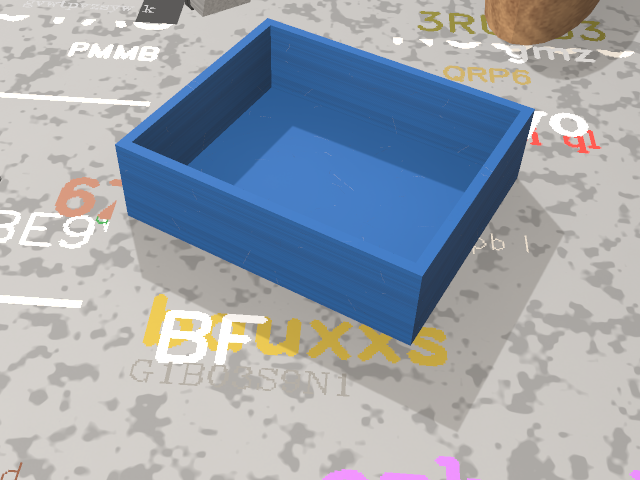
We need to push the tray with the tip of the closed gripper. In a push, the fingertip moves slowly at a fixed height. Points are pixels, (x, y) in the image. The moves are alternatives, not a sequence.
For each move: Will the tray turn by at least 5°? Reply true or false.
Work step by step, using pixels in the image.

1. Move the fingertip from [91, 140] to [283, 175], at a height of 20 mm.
Center of mass: [330, 173]
Looking along the push, its line passes 15 mm right of the center of mass.
Pushing on the right turns it counterclockwise.
Answer: true

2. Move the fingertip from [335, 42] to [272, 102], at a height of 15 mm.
Center of mass: [330, 173]
Looking along the push, its line passes 39 mm right of the center of mass.
Pushing on the right turns it counterclockwise.
Answer: true

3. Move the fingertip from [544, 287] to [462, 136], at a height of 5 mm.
Center of mass: [330, 173]
Looking along the push, its line passes 60 mm right of the center of mass.
Pushing on the right turns it counterclockwise.
Answer: true

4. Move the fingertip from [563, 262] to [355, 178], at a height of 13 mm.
Center of mass: [330, 173]
The line of the push goes through the center of mass.
That leaves almost no lever to turn it.
Answer: false

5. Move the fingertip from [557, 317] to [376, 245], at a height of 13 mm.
Center of mass: [330, 173]
Looking along the push, its line passes 26 mm left of the center of mass.
Pushing on the left turns it clockwise.
Answer: true

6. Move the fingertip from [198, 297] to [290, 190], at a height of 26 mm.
Center of mass: [330, 173]
The line of the push goes through the center of mass.
That leaves almost no lever to turn it.
Answer: false
